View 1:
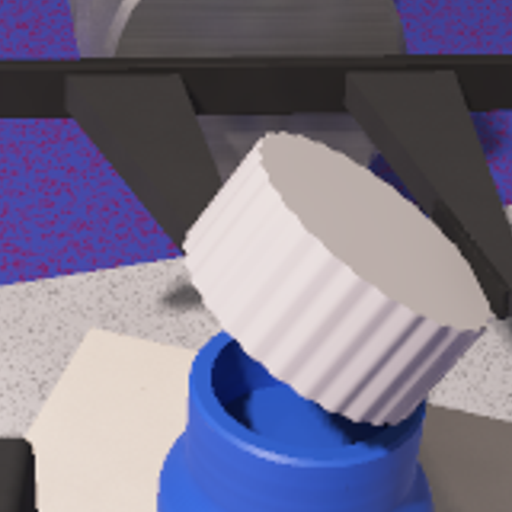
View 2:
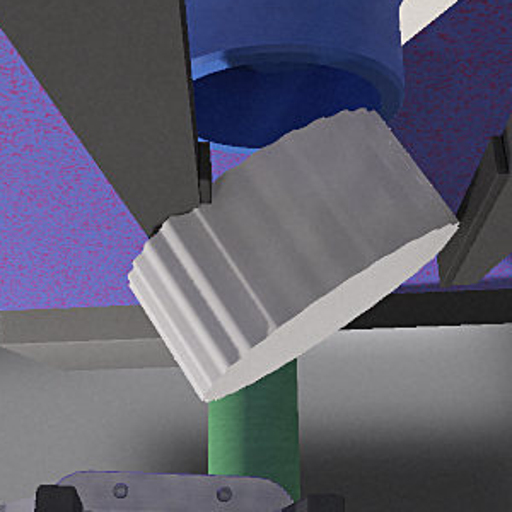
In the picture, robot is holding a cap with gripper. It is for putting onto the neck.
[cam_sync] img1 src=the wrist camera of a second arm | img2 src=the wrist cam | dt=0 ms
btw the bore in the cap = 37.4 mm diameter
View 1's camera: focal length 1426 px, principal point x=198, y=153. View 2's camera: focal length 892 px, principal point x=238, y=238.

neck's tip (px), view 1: x=308, y=381
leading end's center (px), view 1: x=299, y=319
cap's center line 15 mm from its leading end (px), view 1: x=361, y=245
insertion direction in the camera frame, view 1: [-0.05, 0.86, 0.50]
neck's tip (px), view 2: x=274, y=110
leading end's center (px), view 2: x=256, y=206
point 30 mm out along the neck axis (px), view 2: x=281, y=320
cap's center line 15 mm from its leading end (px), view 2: x=318, y=294
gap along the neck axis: 13.4 mm
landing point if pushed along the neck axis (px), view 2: x=254, y=116
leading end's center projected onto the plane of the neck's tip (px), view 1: x=292, y=390

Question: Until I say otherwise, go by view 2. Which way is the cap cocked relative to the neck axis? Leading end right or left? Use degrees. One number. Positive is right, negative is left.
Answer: -32

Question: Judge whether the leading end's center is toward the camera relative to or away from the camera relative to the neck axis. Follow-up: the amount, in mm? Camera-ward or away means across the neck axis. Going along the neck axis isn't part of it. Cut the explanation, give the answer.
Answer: away, 1.9 mm

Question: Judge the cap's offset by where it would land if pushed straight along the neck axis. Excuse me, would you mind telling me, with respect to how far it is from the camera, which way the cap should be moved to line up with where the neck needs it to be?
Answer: Nearer the camera
